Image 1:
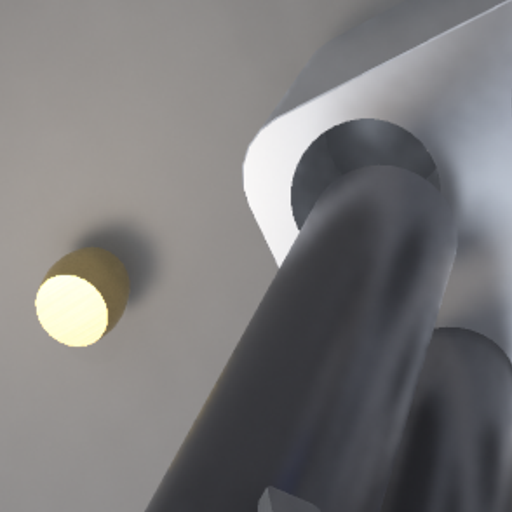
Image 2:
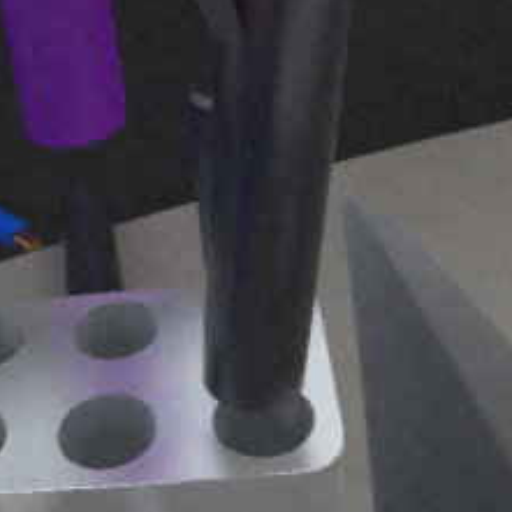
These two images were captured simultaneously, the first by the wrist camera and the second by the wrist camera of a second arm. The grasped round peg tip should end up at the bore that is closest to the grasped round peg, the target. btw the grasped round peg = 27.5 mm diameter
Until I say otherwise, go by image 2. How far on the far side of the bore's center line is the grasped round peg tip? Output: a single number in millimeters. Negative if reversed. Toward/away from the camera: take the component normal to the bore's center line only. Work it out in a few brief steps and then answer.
Image 2: tip at (252, 382), bore at (263, 418)
Image 1: tip at (382, 235), bore at (364, 198)
Let g be the gap along the axis, d the offset away from image 2's camera, and s the offset to the right in image 2
s ≈ -2.3 mm
In image 2 it looks 9.8 mm out along the axis: 0.69 g + 0.72 d + 0.01 s = 9.8
In image 1 it looks 5.4 mm across the axis (right is positive): 0.65 d - 0.76 s = 5.4
Solving: g = 8.4 mm, d = 5.6 mm
So: +5.6
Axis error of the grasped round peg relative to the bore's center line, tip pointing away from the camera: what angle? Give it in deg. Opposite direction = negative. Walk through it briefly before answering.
Tip at (252, 382)
50 mm back along its center line: (266, 219)
If it were straight, that would be at (242, 225)
The difference has a component of 5.8 px away from the camera
At about 2.32 px/mm, that's 5.8 / 2.32 = 2.5 mm
Its back end leans asin(2.5 / 50) = 3° that way, so its tip points towards the camera
So: -3
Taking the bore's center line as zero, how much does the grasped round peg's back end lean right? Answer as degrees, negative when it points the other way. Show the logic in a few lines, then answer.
Tip at (252, 382)
50 mm back along its center line: (266, 219)
If it were straight, that would be at (242, 225)
The difference has a component of 24.4 px right
At about 4.3 px/mm, that's 24.4 / 4.3 = 5.7 mm
Its back end leans asin(5.7 / 50) = 7° that way, so its tip points left
So: +7
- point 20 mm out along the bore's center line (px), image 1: (352, 233)
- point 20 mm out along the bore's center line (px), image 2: (260, 364)
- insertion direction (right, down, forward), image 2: [0.05, 0.74, 0.68]
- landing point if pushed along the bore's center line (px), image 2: (254, 403)
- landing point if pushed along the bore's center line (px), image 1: (386, 221)
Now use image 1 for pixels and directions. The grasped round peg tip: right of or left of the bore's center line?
right
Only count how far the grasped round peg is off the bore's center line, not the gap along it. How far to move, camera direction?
3.0 mm toward the camera.
